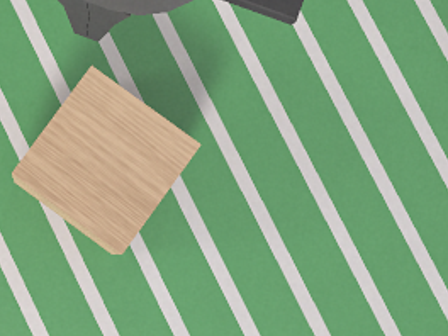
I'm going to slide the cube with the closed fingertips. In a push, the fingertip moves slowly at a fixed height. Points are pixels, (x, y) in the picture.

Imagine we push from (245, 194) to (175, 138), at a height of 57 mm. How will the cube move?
It slides, and turns counterclockwise by about 15° (seen from above).
